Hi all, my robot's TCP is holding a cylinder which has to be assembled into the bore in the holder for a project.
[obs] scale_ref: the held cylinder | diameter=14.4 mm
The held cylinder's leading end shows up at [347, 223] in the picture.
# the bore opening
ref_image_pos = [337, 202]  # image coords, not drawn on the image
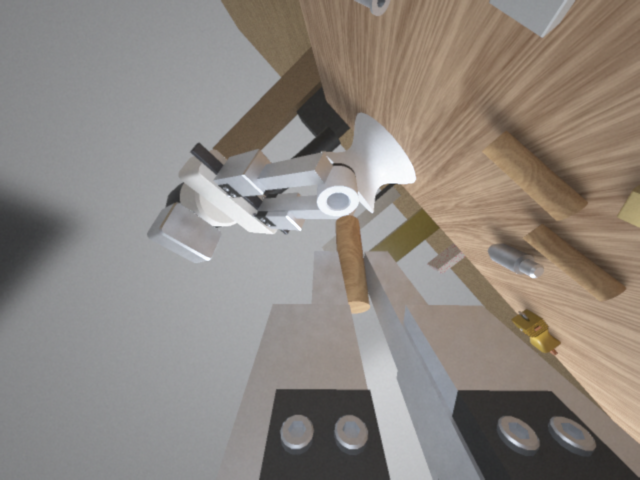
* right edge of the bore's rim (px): [349, 201]
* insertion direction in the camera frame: [0.00, -0.79, 0.62]
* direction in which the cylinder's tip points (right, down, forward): [0.00, -0.79, 0.62]
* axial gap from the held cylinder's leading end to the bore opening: 0.0212 m
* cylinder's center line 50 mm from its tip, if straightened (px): [353, 300]
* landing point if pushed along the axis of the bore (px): [345, 199]
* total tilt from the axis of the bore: 0°
